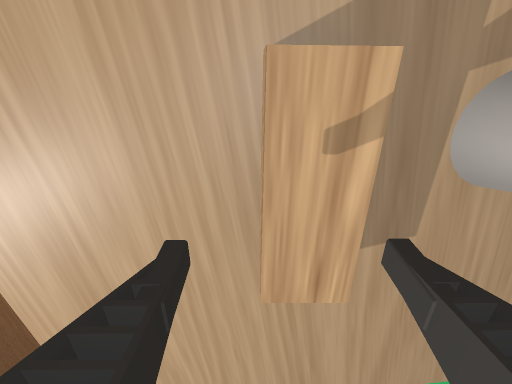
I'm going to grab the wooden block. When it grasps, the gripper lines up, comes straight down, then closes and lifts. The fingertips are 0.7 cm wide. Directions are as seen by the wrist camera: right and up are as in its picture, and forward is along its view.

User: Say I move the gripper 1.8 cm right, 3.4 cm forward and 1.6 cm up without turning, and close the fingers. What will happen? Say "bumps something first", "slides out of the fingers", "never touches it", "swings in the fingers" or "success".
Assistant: never touches it
